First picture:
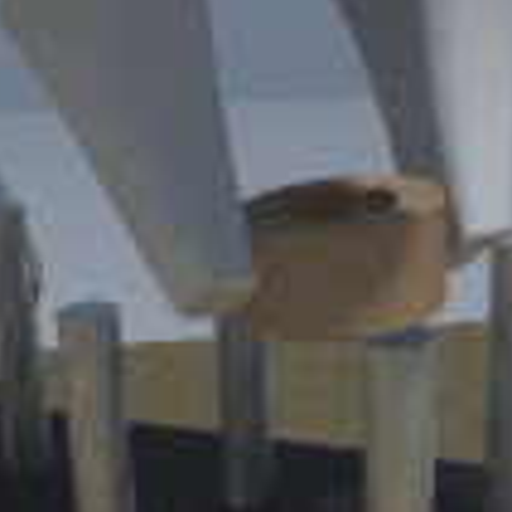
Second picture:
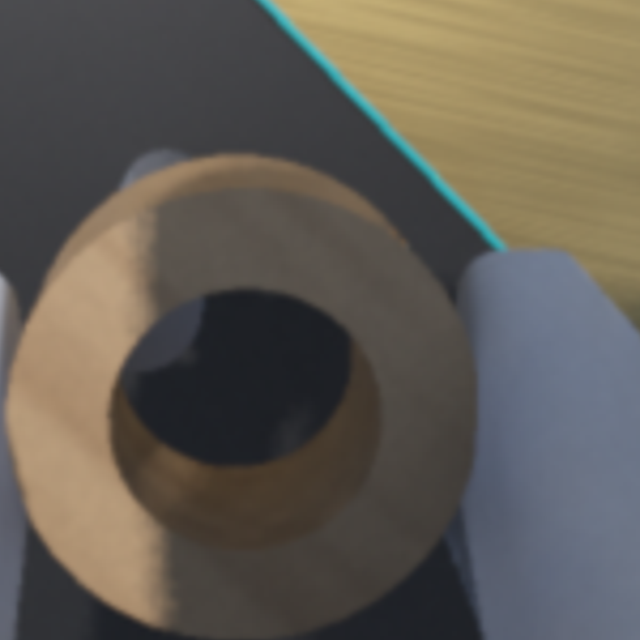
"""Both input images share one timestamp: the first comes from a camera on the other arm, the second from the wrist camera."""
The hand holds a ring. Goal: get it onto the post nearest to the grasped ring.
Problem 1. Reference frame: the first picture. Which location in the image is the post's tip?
(399, 337)

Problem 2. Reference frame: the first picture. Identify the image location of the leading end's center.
(342, 307)

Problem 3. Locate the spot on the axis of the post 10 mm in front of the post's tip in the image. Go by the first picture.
(398, 257)

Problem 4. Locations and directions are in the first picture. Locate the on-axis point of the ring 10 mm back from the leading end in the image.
(337, 226)

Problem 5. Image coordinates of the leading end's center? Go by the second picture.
(235, 356)

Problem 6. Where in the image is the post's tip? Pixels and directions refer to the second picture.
(134, 307)

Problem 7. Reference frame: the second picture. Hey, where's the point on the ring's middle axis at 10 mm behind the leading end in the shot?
(243, 406)

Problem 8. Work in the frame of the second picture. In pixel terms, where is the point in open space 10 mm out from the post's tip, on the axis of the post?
(123, 348)

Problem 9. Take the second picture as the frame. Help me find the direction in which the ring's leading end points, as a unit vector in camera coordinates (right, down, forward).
[-0.06, -0.20, 0.98]

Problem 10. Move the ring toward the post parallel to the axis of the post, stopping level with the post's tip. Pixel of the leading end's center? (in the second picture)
(235, 338)

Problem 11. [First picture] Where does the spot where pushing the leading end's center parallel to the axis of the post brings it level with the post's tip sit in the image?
(342, 341)

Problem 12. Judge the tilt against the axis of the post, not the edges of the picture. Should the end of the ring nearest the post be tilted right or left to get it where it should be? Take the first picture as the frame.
left

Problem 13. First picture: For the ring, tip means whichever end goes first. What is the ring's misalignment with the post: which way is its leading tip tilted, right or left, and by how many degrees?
Right, 2 degrees

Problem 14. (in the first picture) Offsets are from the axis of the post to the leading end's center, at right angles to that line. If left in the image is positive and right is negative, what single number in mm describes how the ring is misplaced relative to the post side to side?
+6.9 mm
